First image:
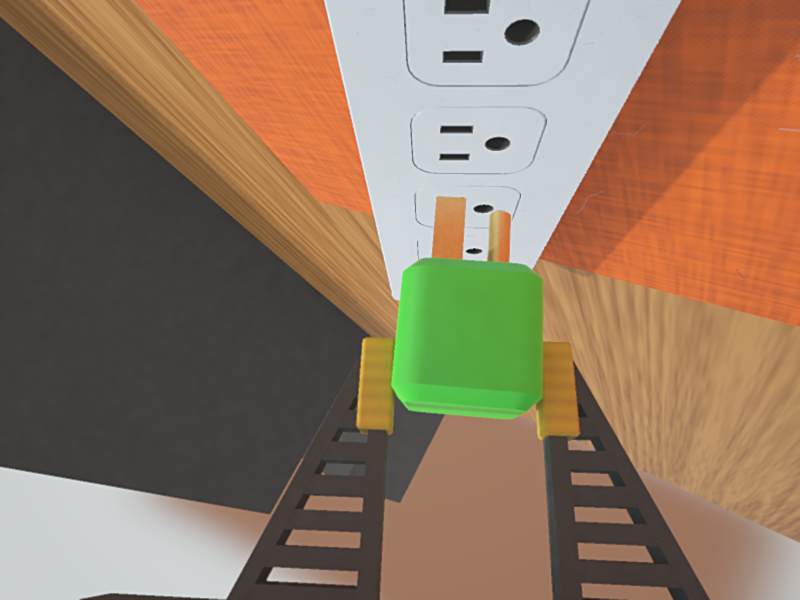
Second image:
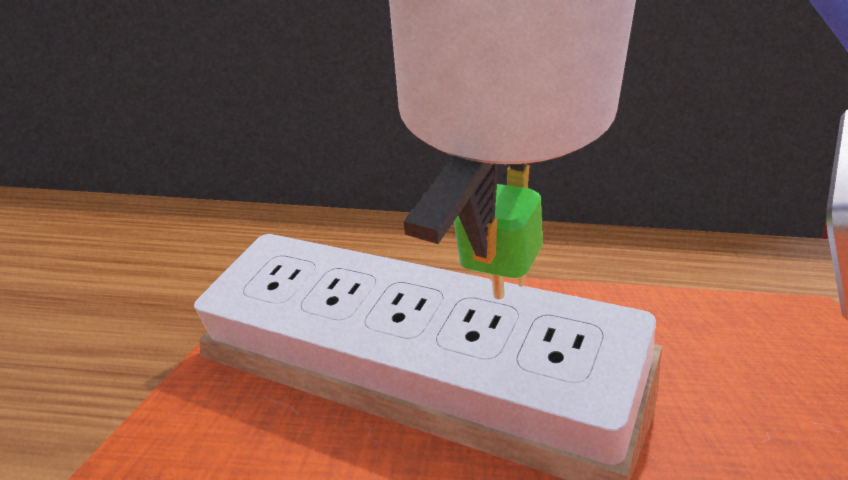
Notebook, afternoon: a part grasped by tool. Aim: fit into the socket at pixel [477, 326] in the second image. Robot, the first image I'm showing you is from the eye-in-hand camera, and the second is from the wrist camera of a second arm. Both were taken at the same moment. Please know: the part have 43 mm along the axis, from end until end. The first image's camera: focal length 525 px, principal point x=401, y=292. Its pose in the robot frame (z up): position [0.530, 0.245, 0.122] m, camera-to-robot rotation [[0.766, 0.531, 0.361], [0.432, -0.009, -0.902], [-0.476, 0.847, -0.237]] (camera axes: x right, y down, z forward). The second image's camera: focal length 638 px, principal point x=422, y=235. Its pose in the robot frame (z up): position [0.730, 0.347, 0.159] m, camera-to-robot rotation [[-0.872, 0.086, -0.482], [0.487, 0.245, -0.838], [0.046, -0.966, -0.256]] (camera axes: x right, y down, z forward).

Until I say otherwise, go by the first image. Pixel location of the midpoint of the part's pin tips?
x=473, y=212
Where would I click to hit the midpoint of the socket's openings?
x=475, y=143
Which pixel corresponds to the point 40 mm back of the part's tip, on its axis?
x=463, y=394
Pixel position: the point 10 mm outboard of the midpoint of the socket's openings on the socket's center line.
x=475, y=177
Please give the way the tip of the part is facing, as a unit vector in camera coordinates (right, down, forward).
[0.09, -0.95, 0.29]
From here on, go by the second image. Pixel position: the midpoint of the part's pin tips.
x=504, y=287
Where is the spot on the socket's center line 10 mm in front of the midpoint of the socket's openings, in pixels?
x=474, y=311
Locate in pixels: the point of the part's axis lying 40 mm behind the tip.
x=497, y=207
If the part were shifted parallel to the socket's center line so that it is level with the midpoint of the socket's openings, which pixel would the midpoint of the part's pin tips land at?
x=509, y=331
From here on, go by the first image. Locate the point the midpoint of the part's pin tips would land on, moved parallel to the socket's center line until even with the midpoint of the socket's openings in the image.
x=472, y=108
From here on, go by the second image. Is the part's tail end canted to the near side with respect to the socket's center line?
no
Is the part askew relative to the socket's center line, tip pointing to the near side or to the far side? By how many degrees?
near side, 3 degrees
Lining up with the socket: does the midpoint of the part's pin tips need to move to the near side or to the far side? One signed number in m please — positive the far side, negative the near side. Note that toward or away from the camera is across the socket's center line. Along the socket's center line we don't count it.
0.005
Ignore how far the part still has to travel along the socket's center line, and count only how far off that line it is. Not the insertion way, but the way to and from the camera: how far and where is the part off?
5 mm too close to the camera
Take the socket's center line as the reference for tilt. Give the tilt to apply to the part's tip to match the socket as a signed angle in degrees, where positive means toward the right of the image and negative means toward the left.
+2°
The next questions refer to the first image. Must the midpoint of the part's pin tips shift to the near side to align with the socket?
no
